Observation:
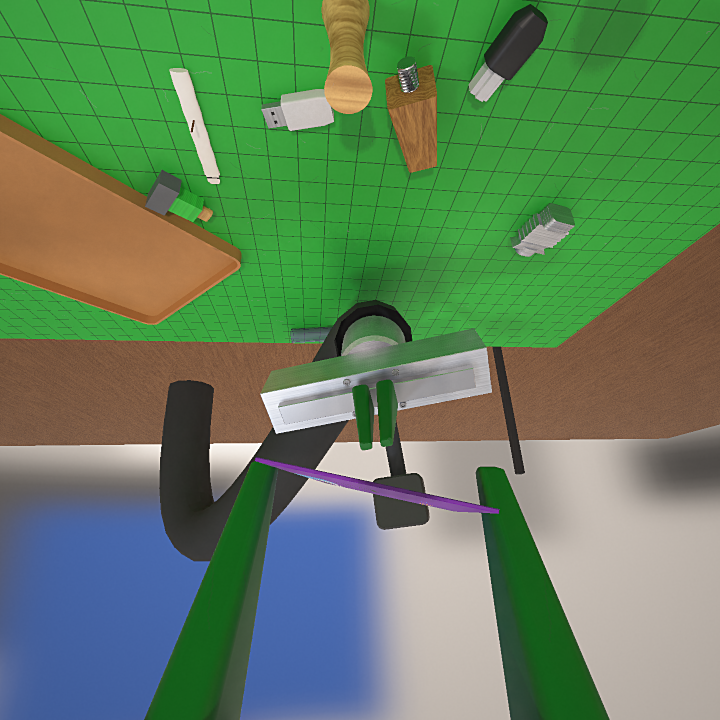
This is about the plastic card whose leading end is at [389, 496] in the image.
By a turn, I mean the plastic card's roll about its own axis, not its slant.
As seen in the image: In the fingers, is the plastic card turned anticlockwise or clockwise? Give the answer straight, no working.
clockwise
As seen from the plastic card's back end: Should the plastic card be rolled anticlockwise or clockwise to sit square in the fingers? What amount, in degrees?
anticlockwise, 10°
